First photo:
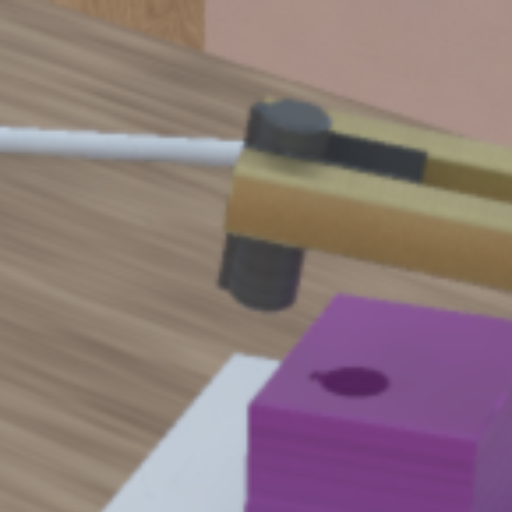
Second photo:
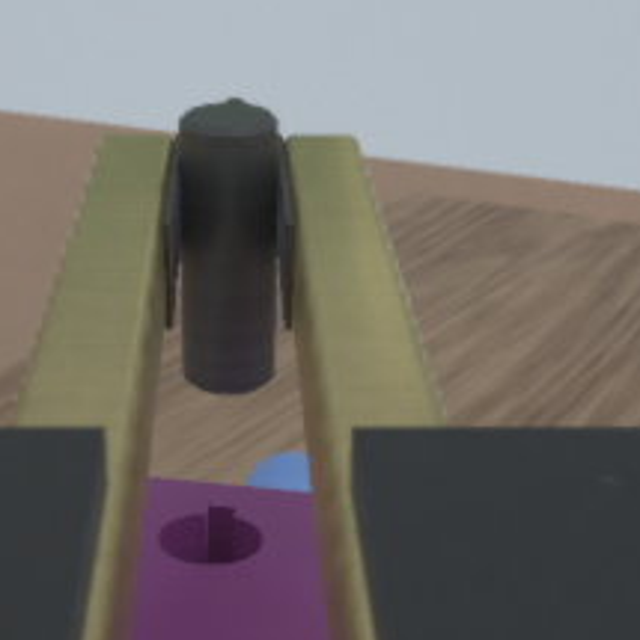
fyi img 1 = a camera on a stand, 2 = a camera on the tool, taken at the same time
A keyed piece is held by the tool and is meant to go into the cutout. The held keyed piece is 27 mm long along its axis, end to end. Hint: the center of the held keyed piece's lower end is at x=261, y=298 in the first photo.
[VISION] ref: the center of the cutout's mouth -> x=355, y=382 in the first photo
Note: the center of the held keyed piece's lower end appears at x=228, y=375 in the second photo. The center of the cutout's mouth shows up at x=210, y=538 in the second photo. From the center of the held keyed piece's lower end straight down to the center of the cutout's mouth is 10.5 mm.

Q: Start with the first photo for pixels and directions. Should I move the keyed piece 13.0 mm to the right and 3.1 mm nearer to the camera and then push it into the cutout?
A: No. Tilt the keyed piece's top 8 degrees to the left and 2 degrees further from the camera, pivoting on its lower end. Roll it 4 degrees clockwise, as seen from its top. Then make that move, and guide it straight in.

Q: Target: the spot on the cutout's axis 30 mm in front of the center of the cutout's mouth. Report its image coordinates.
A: x=366, y=172

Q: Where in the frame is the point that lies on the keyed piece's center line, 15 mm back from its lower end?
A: x=281, y=196

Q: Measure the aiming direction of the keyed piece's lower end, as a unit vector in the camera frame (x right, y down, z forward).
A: [-0.12, 0.80, 0.59]

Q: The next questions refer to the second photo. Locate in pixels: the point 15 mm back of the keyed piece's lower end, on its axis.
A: x=228, y=235

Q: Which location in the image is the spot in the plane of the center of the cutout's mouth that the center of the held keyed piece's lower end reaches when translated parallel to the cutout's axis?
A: x=226, y=473

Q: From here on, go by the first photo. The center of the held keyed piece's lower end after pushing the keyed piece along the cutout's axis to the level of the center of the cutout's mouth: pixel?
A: x=258, y=369

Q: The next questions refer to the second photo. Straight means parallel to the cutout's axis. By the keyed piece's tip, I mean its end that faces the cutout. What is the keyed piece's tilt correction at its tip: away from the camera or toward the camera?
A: The tip needs 8° toward the camera.

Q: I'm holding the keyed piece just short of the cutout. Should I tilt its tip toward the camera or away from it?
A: Toward the camera.

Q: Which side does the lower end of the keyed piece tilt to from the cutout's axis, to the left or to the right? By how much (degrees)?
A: 1 degree right

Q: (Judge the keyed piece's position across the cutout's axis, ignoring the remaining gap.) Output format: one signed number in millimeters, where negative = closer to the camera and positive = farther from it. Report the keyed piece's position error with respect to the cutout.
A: 13.3
